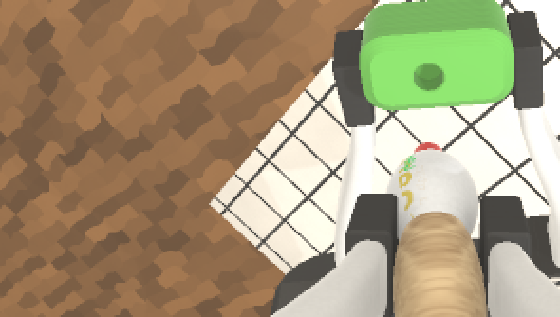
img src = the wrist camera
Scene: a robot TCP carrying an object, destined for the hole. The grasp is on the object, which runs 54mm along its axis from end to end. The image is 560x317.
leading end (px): (428, 154)
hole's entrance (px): (428, 77)
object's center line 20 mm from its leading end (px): (432, 213)
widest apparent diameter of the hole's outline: 30 px
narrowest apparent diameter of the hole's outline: 28 px
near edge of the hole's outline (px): (428, 63)
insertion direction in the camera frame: [-0.03, -0.57, 0.82]
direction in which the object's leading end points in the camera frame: [-0.07, -0.58, 0.81]
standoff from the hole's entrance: 25.4 mm
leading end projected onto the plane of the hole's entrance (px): (427, 96)
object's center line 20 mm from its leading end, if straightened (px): (428, 212)
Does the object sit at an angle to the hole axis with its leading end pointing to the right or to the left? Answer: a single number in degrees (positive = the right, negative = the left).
-2
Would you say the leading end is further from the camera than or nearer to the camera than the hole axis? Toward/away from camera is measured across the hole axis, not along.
further
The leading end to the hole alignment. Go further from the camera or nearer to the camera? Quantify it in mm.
4.6 mm nearer
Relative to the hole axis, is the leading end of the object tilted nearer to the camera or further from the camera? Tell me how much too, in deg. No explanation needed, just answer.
1° nearer
